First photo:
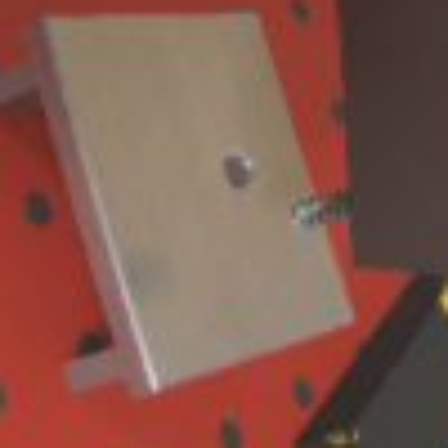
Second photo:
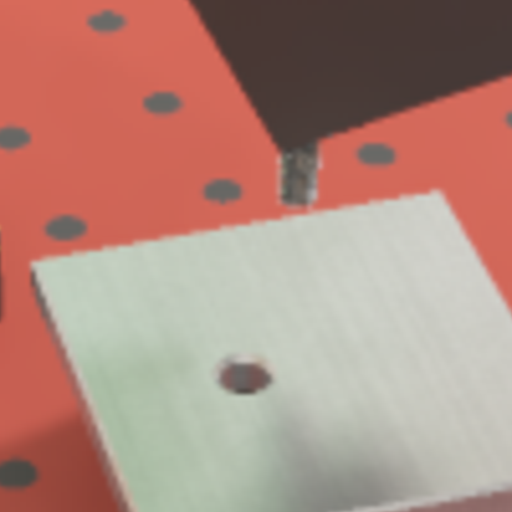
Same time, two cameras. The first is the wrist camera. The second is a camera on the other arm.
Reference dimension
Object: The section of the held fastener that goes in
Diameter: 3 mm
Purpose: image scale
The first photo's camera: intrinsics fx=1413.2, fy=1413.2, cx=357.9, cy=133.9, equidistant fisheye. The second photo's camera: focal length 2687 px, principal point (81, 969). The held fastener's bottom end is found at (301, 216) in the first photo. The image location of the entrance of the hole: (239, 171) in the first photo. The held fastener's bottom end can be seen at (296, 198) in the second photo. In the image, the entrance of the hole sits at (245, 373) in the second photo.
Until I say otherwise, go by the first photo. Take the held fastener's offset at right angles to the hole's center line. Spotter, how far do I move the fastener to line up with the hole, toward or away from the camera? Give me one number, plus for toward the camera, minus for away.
-6.6 mm
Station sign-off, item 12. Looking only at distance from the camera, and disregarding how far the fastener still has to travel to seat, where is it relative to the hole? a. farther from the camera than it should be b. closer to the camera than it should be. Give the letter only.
b
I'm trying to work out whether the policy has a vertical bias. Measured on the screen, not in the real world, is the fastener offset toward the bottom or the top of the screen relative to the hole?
Bottom
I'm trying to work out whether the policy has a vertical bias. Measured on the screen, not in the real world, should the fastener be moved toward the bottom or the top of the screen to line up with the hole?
Top
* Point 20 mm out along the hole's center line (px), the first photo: (397, 108)
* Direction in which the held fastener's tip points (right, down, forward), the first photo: [-0.78, 0.28, 0.56]
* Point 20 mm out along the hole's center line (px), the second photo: (251, 142)
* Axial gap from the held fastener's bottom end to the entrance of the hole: 9.7 mm
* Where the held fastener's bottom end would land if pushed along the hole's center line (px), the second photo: (292, 305)
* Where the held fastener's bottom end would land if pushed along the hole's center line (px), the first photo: (225, 244)
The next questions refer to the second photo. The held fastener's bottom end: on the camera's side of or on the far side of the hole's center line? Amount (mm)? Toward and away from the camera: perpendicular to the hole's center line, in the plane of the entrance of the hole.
Far side, 8.5 mm
